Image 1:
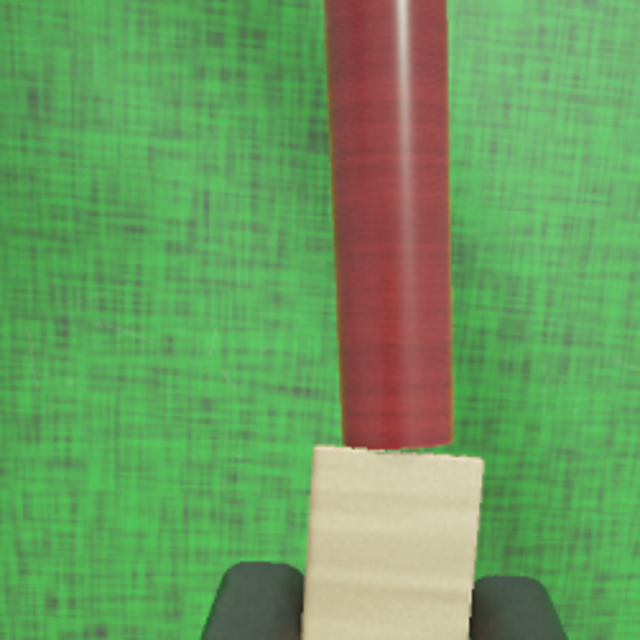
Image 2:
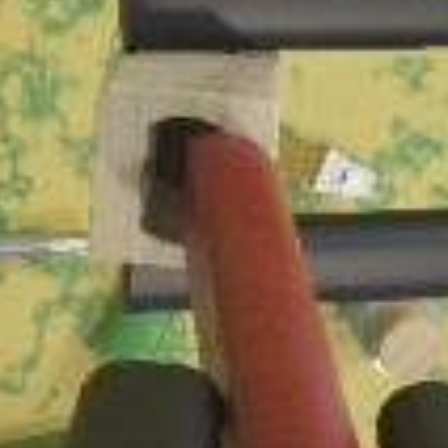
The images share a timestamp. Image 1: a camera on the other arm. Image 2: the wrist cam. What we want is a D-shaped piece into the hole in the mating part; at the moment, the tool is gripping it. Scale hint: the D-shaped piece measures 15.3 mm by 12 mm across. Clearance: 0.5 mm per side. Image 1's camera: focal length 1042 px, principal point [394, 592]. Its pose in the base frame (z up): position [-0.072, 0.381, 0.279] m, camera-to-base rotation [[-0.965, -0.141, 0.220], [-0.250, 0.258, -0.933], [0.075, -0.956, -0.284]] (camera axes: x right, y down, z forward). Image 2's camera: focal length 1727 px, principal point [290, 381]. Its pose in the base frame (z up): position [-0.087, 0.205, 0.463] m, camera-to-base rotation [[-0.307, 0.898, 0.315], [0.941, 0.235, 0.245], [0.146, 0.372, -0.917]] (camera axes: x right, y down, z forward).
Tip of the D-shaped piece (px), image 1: [397, 442]
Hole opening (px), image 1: [400, 451]
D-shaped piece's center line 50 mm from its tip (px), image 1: [386, 37]
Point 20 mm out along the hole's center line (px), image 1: [411, 306]
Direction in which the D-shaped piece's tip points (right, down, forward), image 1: [0.03, 0.97, 0.26]
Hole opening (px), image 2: [182, 182]
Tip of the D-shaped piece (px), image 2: [219, 191]
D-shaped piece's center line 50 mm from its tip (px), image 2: [258, 378]
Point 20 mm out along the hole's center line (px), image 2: [172, 227]
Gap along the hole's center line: 1.4 mm
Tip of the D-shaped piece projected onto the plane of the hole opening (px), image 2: [220, 188]
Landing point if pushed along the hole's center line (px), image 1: [396, 452]

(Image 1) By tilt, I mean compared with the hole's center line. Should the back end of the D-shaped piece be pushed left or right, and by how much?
Right, 6°

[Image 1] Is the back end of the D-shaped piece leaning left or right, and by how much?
Left, 6°

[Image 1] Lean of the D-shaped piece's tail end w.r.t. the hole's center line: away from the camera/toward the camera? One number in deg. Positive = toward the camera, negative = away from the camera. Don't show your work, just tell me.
7

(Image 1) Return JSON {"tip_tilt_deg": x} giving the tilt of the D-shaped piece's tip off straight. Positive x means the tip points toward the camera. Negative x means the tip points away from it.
{"tip_tilt_deg": -7}

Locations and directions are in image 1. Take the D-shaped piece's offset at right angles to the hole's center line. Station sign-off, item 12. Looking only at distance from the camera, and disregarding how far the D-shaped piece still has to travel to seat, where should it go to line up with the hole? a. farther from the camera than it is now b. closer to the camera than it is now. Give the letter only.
a

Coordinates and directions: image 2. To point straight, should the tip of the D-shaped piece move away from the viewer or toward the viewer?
away
